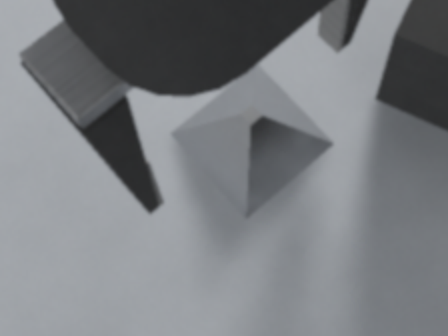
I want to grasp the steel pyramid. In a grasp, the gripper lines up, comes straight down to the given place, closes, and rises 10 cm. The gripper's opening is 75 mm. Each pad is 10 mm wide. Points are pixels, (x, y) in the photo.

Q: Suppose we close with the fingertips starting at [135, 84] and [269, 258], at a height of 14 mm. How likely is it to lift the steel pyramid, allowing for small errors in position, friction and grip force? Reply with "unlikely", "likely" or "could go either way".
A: unlikely
